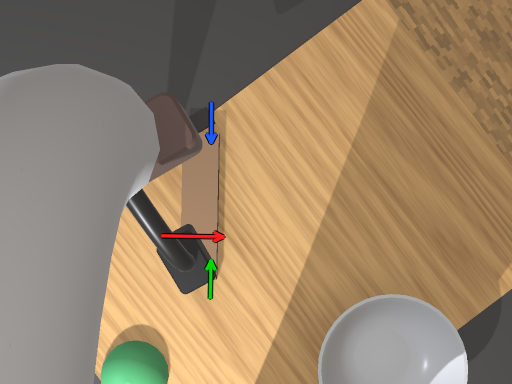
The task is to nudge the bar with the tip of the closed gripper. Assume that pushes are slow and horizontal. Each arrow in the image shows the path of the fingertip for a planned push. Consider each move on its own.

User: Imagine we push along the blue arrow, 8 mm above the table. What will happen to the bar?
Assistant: It slides along with almost no turn.

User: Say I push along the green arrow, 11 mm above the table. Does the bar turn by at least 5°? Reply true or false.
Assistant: false
